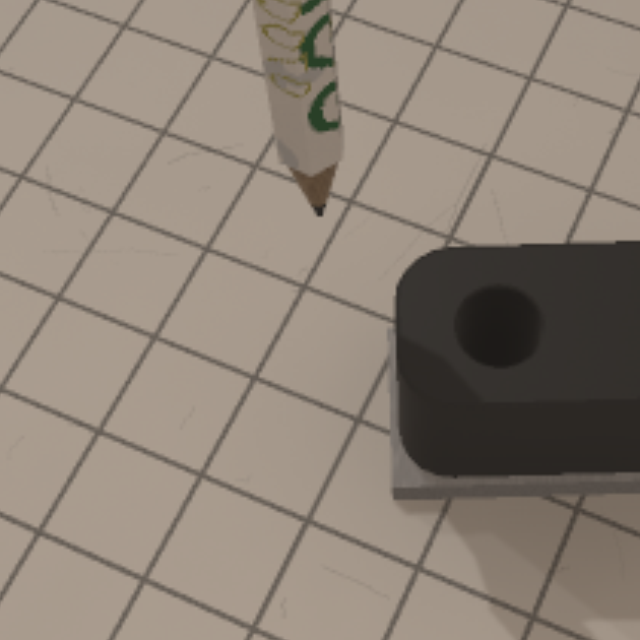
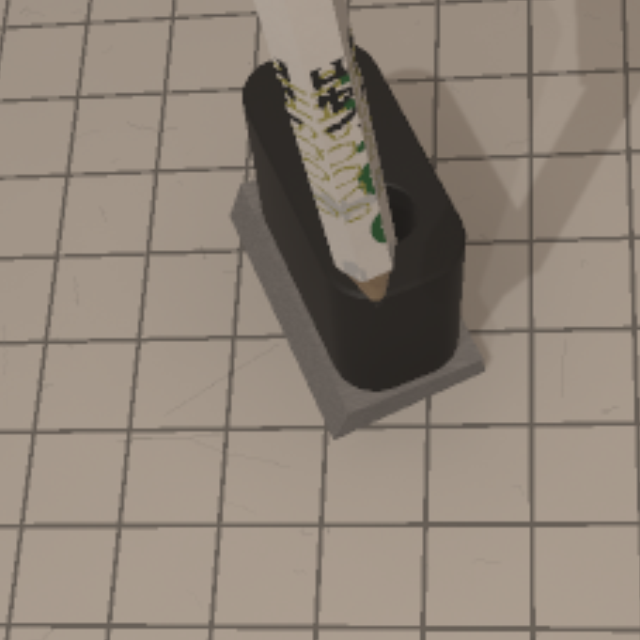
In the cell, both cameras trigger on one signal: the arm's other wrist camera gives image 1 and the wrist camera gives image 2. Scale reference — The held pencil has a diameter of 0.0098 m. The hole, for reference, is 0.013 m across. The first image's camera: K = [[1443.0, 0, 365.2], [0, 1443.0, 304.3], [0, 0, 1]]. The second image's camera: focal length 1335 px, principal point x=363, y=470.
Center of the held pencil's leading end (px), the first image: x=319, y=213
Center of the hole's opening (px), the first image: x=499, y=325
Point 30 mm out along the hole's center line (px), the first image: x=512, y=241
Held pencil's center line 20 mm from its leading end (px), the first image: x=309, y=132
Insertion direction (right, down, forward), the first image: [0.03, 0.38, 0.92]
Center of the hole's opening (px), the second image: x=380, y=214
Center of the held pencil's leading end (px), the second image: x=379, y=304
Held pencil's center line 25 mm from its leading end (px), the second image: x=358, y=225
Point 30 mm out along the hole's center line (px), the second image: x=376, y=108
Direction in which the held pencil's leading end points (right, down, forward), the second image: [0.13, 0.33, 0.93]
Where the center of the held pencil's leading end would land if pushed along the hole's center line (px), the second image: x=381, y=355
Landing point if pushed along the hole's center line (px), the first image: x=326, y=263
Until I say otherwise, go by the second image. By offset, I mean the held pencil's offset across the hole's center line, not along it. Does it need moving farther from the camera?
Yes.
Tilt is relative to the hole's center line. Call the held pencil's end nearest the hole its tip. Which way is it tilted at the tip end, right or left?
right
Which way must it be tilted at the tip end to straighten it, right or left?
left
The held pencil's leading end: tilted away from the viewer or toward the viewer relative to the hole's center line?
Away
